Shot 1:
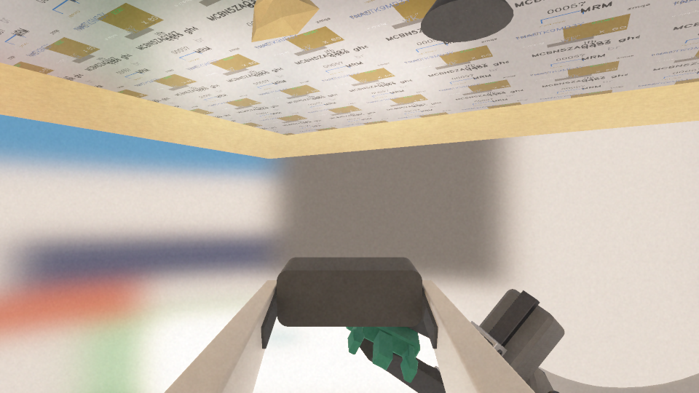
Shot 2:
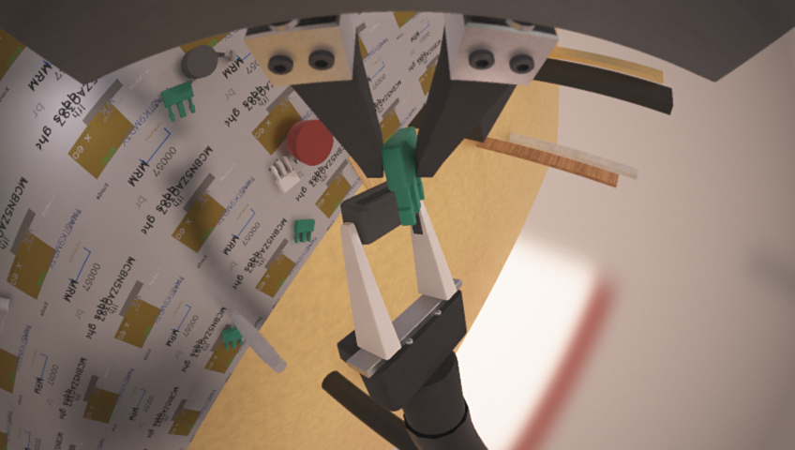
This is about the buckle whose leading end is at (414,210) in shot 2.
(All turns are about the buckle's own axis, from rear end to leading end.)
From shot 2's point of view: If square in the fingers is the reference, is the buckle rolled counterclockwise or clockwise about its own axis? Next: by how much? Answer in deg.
Clockwise, 13°
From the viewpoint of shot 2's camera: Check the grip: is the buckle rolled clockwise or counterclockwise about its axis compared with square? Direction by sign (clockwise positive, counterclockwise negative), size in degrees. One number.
13
